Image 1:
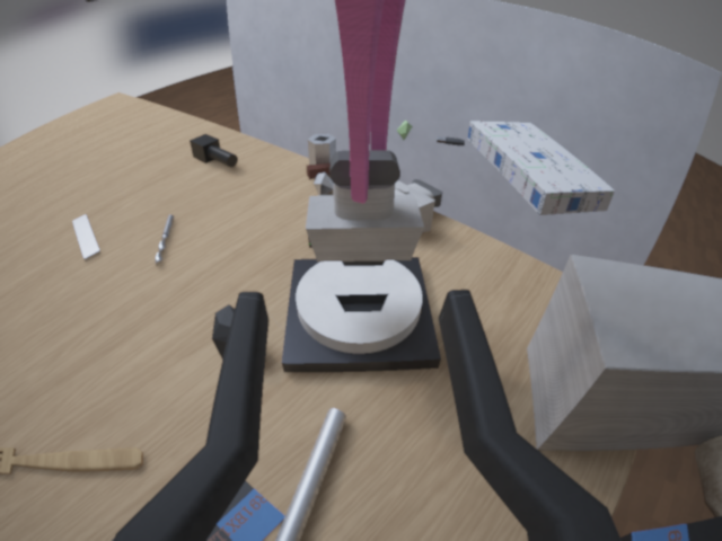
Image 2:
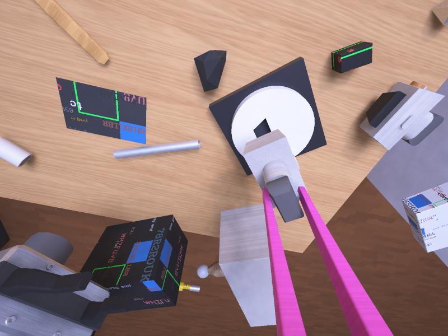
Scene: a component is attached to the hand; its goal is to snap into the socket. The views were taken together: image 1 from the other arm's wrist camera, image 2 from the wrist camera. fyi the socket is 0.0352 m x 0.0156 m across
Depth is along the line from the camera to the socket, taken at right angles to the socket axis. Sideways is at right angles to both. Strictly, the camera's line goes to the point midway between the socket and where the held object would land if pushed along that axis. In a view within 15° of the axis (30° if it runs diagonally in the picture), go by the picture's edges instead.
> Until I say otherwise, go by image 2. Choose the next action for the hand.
It's lined up and straight, so push it straight in.
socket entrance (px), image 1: [362, 302]
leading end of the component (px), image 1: [363, 258]
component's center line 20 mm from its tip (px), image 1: [363, 229]
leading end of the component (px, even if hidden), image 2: [270, 154]
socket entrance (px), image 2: [264, 136]
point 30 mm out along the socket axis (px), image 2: [269, 150]
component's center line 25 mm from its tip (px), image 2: [276, 171]
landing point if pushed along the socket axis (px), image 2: [264, 135]
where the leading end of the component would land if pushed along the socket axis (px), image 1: [362, 302]
